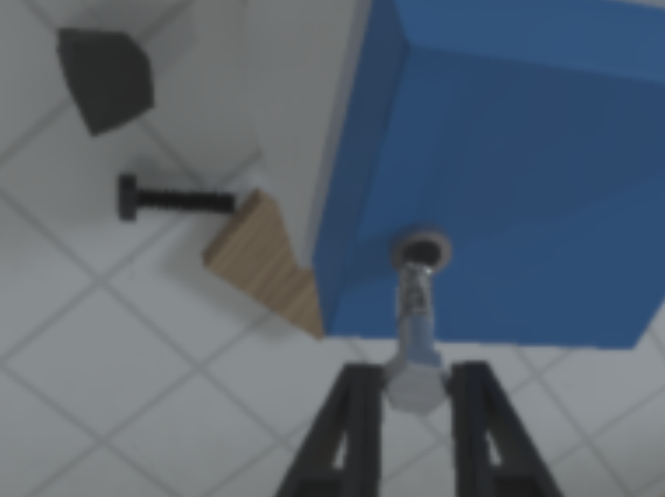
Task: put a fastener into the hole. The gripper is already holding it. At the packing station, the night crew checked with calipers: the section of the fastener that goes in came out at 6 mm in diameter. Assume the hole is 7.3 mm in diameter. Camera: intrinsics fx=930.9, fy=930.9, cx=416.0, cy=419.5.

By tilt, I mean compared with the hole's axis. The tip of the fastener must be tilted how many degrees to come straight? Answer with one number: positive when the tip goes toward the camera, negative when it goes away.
+16°
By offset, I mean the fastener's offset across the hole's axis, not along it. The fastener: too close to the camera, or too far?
Too far
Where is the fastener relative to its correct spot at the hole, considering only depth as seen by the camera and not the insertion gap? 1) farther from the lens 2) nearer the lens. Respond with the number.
1
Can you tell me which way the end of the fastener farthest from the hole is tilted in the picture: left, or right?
Left
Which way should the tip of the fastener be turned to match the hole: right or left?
Left
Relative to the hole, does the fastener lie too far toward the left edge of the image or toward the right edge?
It lies too far toward the left edge.
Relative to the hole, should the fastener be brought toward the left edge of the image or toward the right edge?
It should be brought toward the right edge.
